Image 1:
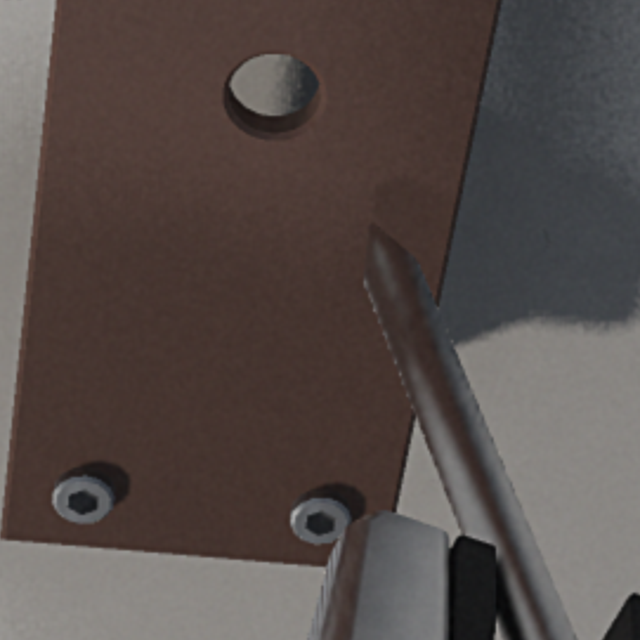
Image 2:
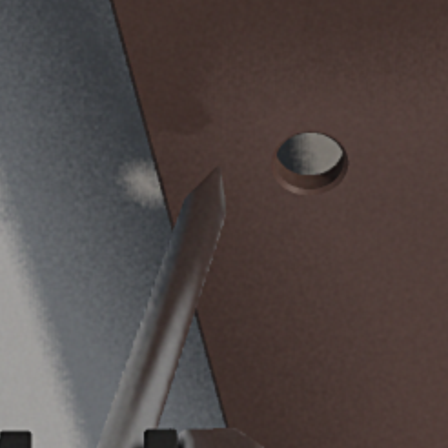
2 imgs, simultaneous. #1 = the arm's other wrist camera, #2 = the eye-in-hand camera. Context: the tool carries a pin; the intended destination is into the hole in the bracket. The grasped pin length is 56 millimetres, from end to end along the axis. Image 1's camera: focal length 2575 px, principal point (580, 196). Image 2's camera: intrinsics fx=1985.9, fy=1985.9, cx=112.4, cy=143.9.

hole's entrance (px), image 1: (274, 96)
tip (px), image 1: (372, 226)
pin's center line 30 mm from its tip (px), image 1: (494, 527)
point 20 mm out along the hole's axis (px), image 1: (275, 271)
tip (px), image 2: (217, 169)
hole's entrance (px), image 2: (309, 163)
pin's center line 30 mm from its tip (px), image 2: (134, 417)
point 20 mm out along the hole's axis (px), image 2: (315, 306)
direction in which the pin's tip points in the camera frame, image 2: [0.24, -0.58, 0.77]
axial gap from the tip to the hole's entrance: 6.2 mm
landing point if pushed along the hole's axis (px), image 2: (219, 128)
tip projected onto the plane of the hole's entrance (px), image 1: (369, 175)
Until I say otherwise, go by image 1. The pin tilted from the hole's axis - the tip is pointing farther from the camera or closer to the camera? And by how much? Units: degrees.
closer, 1°
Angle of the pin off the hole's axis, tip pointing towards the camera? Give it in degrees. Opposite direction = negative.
+1
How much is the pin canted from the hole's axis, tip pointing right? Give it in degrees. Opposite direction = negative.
-11
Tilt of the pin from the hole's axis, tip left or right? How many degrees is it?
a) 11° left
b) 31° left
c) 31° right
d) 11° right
a
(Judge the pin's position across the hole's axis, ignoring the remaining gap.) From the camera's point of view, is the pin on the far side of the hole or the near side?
The far side
